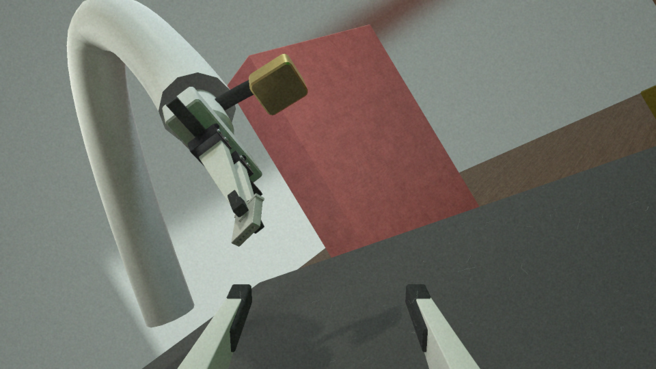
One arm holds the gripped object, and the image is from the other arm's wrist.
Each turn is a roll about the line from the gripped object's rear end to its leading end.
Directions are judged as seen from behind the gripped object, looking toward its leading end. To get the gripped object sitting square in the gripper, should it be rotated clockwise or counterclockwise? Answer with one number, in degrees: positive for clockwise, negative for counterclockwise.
-20

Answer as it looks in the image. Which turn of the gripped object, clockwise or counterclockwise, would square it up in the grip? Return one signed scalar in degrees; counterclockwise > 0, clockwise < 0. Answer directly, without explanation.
-20
